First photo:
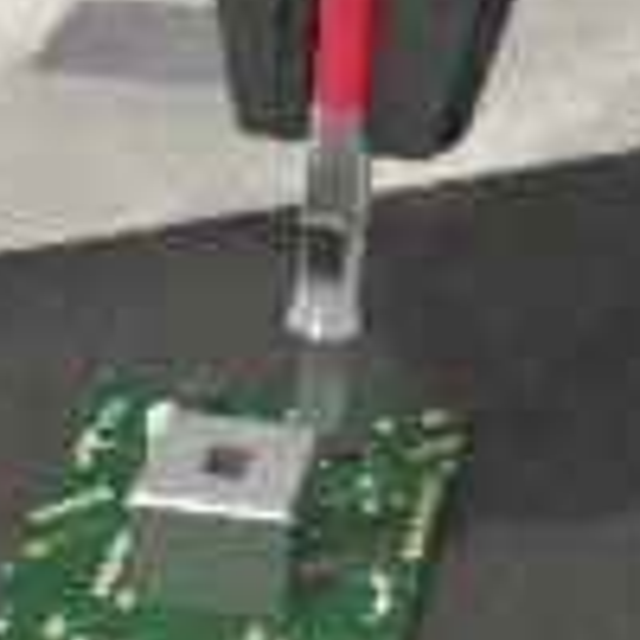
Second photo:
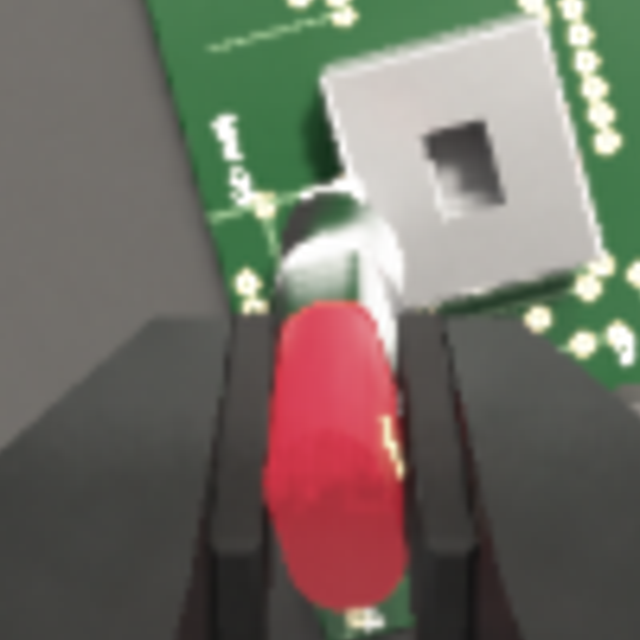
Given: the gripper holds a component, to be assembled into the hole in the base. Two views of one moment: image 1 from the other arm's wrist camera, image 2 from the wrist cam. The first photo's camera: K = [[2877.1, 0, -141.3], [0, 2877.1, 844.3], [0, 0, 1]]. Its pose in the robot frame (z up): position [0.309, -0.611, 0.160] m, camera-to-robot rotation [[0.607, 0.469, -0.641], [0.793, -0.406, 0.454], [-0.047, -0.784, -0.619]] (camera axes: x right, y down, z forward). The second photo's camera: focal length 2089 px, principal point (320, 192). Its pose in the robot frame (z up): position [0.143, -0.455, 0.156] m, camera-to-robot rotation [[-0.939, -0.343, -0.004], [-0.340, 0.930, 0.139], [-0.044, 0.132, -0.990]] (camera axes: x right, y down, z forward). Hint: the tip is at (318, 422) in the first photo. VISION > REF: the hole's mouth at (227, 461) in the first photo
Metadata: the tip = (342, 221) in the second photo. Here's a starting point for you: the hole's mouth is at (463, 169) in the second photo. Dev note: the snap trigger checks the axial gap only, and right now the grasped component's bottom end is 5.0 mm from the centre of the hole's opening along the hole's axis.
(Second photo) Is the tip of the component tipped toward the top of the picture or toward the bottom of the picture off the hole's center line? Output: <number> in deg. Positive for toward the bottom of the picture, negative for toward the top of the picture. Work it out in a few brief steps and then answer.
Tip at (342, 221)
30 mm back along its center line: (338, 371)
If it were straight, that would be at (322, 306)
The difference has a component of 65.8 px toward the bottom of the picture
At about 18.8 px/mm, that's 65.8 / 18.8 = 3.5 mm
Its rear end leans asin(3.5 / 30) = 7° that way, so its tip points toward the top of the picture
Final answer: -7

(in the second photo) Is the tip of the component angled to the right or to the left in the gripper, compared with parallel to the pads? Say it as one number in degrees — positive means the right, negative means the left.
1

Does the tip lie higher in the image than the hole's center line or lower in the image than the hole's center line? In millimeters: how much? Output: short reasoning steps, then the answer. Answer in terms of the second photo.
Tip at (342, 221), hole at (463, 169)
Gap along the axis ≈ 5.0 mm
Pushed straight in, it lands at (344, 211)
Its miss has a component of 42.7 px toward the bottom of the picture
Scale that way ≈ 14.47 px/mm
Offset = 42.7 / 14.47 = 3.0 mm
Final answer: 3.0 mm lower

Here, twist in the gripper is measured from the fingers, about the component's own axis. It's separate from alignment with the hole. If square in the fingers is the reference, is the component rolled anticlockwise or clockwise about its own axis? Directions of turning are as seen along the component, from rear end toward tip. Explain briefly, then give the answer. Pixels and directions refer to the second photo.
Across its tip, its midline runs from (314, 229) to (370, 213)
Square in the fingers, that would run from (313, 221) to (371, 222)
So it's rolled about 17° anticlockwise
Final answer: anticlockwise
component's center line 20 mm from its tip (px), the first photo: (335, 221)
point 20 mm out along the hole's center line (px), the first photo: (233, 275)
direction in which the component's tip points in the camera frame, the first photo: [0.01, 0.85, 0.53]
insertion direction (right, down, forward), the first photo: [0.05, 0.78, 0.62]
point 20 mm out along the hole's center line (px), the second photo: (471, 210)
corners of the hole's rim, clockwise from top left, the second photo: (420, 134), (484, 117), (506, 203), (443, 220)
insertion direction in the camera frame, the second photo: [0.04, -0.13, 0.99]
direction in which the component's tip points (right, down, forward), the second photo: [0.02, -0.25, 0.97]
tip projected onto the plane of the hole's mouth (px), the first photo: (316, 467)

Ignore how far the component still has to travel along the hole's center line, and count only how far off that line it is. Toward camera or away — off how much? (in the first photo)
0.7 mm toward the camera.

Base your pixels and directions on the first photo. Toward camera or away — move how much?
0.7 mm away from the camera.
